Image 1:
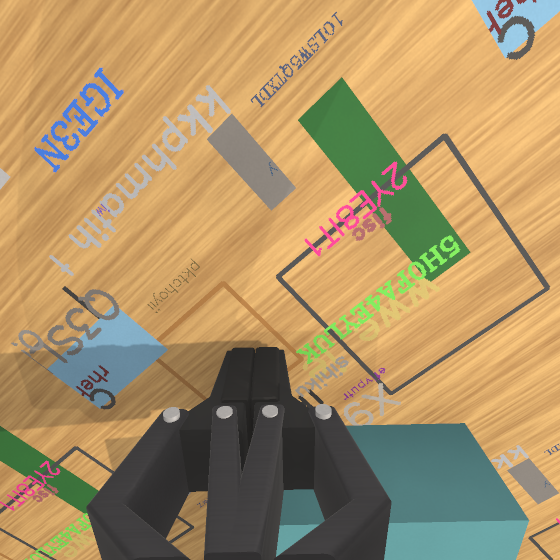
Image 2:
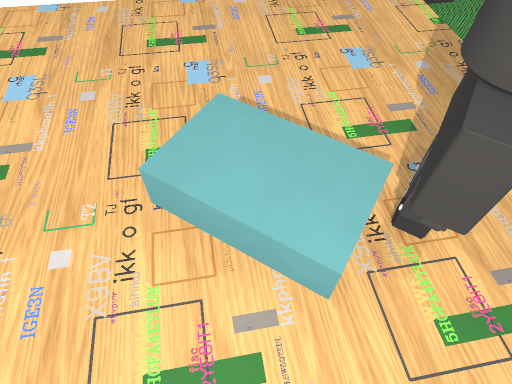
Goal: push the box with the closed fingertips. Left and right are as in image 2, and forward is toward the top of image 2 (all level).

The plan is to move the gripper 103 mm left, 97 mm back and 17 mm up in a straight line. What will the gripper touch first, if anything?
The box
